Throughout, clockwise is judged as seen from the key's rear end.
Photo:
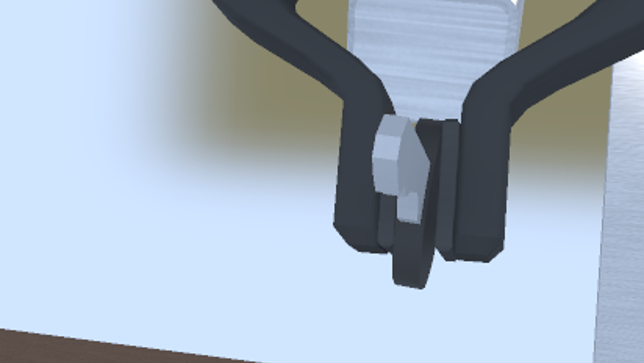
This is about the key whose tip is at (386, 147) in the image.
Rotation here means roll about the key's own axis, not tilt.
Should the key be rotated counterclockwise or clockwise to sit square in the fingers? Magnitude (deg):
5° clockwise
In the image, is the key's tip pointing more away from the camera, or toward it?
Toward
